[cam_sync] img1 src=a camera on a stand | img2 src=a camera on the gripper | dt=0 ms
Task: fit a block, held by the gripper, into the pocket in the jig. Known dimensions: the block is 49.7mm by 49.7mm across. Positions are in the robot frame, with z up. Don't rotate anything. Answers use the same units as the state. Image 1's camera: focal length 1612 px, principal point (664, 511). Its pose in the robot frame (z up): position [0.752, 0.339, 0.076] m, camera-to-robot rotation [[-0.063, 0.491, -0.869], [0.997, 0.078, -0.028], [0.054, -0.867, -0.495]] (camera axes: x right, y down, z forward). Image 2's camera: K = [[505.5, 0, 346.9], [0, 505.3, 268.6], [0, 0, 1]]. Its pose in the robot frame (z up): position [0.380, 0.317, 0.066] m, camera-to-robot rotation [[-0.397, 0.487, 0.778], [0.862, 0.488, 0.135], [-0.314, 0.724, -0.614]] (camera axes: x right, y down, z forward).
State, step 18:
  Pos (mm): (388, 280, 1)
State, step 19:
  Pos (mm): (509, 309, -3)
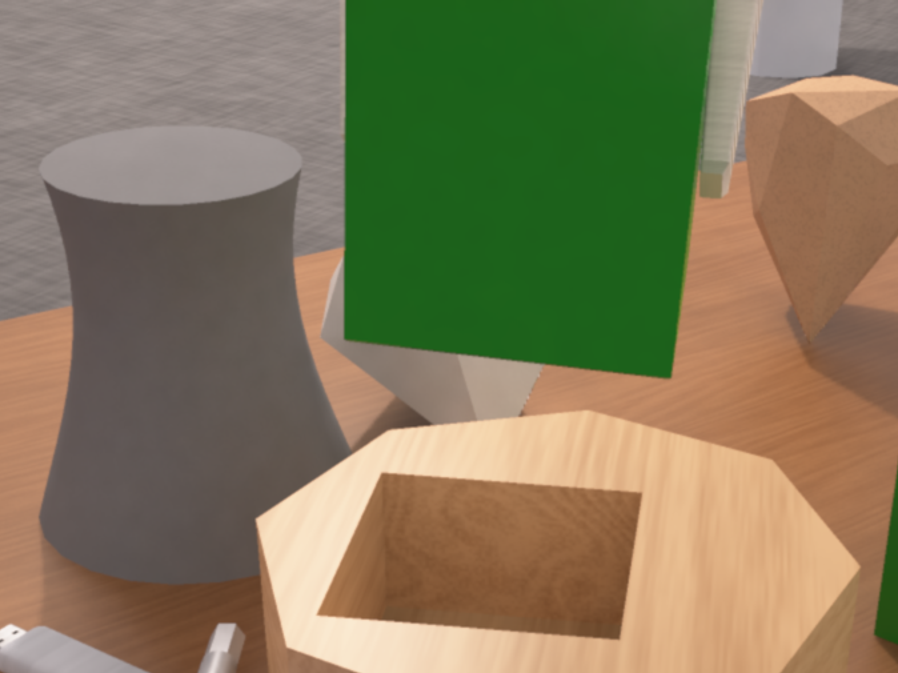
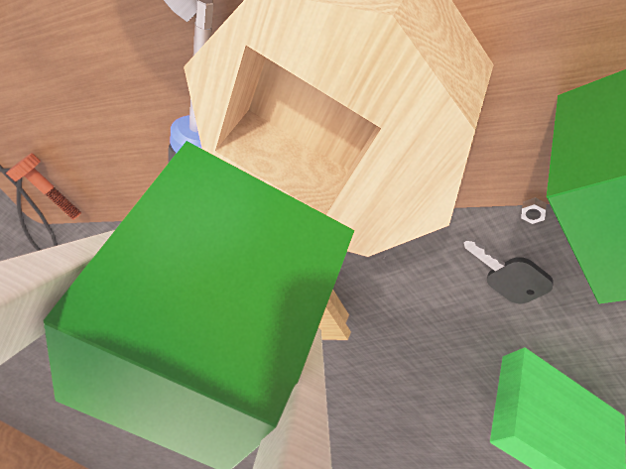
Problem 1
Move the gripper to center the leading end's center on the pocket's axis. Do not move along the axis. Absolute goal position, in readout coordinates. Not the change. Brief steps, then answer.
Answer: Now at (509, 309, -3)
Move by (1, -6, 0)
x: 509 + 1 = 510
y: 309 - 6 = 303
z: -3 + 0 = -3
Answer: (510, 303, -3)
